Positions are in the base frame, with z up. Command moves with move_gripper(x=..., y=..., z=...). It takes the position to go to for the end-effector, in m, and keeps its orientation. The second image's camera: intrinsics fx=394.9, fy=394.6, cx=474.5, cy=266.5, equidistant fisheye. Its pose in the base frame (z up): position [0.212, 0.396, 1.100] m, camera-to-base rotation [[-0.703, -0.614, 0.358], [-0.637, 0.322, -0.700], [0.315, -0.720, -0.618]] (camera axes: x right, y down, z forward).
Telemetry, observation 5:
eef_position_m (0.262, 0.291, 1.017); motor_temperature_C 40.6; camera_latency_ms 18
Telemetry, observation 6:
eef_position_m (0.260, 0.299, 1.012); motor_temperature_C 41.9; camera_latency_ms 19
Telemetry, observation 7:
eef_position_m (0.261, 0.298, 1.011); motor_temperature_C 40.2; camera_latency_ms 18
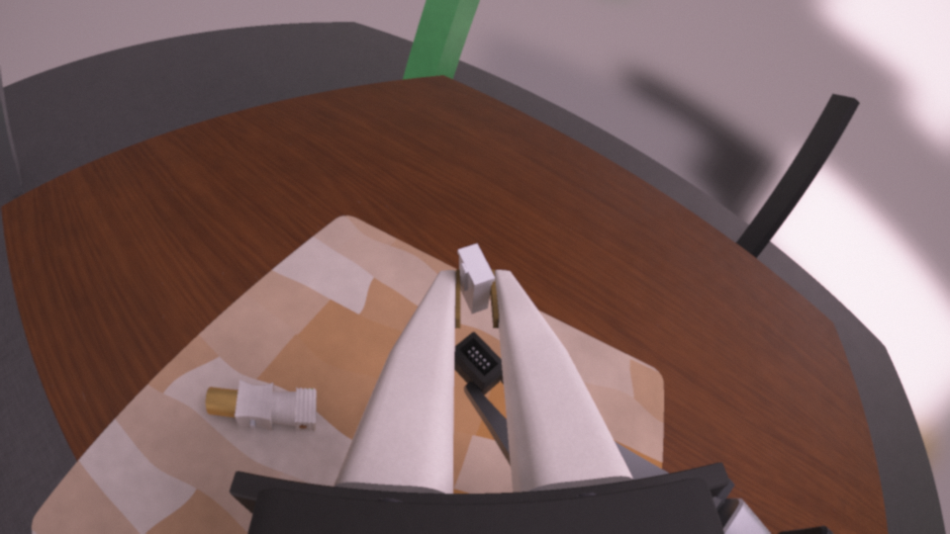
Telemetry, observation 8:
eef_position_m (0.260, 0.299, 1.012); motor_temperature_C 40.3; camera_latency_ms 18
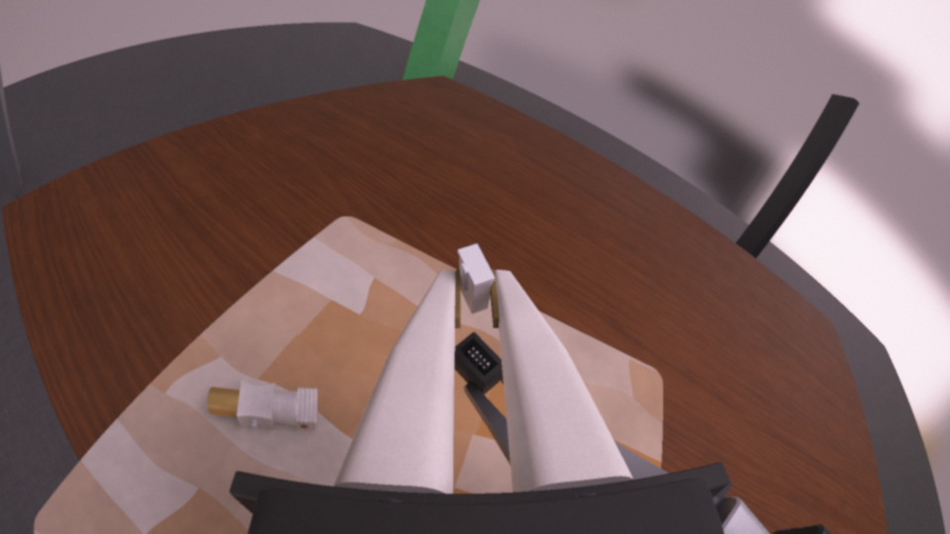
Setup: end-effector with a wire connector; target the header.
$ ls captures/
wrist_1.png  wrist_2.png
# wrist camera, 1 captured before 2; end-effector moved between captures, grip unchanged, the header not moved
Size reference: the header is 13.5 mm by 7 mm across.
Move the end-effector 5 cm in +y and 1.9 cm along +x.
move_gripper(x=0.279, y=0.349, z=1.012)

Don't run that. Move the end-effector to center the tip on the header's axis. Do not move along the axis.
move_gripper(x=0.243, y=0.312, z=1.006)

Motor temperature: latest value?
40.3 C
